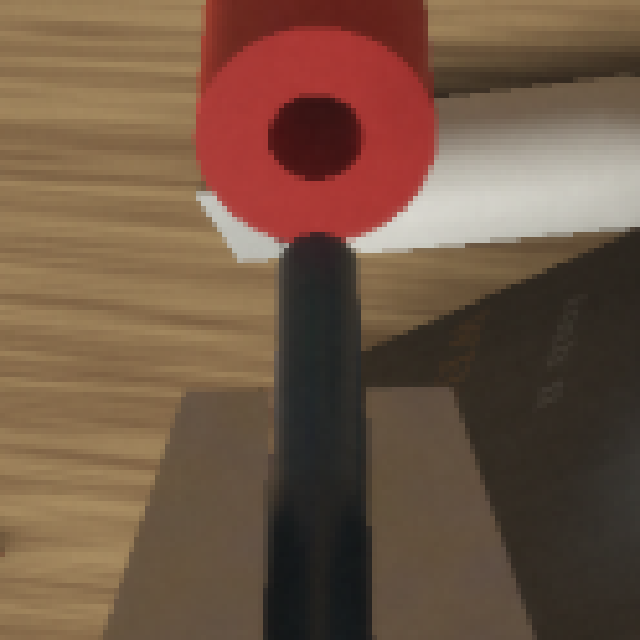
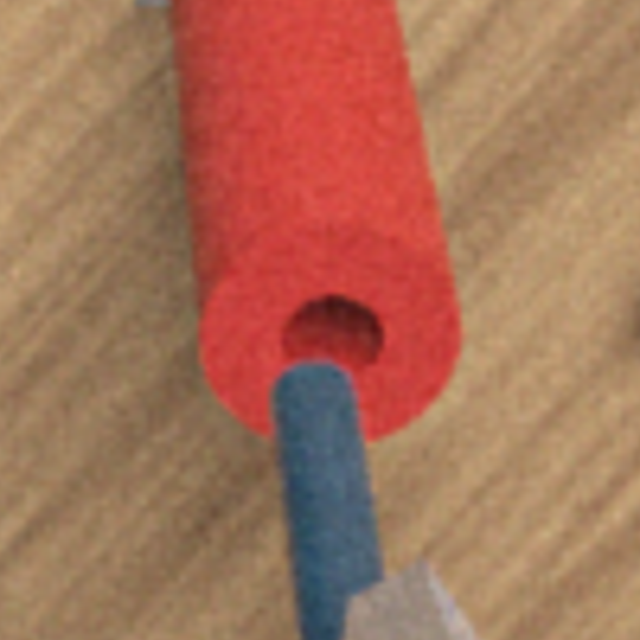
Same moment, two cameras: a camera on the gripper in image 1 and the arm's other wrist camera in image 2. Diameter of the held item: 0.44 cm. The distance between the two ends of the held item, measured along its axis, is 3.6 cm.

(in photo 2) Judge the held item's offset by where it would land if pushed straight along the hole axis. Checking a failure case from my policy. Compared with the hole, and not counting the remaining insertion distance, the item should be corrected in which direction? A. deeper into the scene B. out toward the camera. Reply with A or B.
A
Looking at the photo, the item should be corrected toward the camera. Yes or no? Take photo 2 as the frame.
No
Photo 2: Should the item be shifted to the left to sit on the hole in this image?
No
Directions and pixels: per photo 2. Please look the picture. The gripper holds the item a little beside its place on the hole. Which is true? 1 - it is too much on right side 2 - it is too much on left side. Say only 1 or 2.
2
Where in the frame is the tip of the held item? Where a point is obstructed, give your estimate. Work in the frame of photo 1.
(318, 268)
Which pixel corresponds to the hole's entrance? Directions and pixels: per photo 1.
(315, 137)
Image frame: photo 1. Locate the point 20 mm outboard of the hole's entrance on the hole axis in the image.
(315, 334)
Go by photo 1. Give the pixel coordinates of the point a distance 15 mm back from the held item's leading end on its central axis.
(318, 432)
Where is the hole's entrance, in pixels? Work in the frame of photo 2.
(332, 339)
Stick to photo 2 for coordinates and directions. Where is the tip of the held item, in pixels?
(312, 398)
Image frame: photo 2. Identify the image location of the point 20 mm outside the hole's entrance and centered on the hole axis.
(366, 566)
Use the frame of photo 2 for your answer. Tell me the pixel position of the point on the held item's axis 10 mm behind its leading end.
(328, 515)
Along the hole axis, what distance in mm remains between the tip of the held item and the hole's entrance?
9.0 mm
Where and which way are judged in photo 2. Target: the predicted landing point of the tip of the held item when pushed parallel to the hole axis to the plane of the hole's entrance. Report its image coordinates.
(299, 301)
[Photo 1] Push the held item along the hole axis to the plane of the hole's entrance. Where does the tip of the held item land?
(318, 183)
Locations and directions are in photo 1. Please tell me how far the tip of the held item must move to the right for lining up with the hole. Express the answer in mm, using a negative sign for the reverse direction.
-0.1
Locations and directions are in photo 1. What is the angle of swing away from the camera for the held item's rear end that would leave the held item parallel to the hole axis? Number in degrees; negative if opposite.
0
